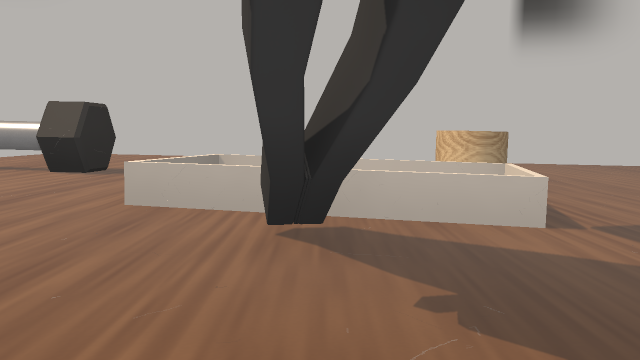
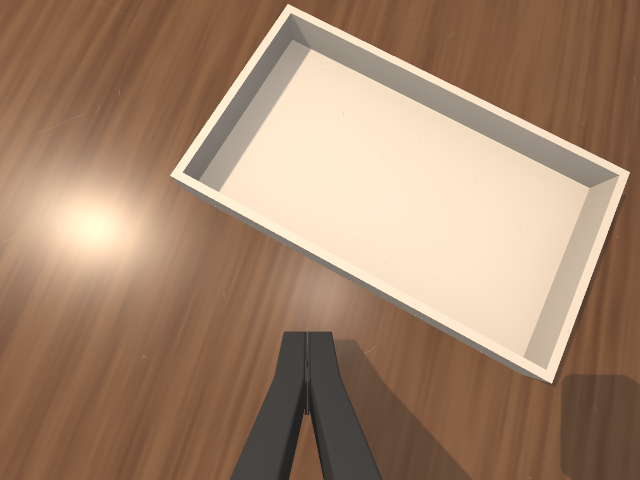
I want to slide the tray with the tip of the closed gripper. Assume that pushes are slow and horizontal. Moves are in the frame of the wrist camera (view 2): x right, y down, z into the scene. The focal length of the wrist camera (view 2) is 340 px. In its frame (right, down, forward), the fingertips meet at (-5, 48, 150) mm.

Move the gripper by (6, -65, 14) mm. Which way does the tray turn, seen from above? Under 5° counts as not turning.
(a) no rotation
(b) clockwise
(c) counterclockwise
b

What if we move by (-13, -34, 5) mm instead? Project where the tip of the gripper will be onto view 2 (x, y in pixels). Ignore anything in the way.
(279, 270)

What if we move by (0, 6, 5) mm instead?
(308, 358)

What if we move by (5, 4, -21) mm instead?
(318, 377)

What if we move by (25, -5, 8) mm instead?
(362, 332)
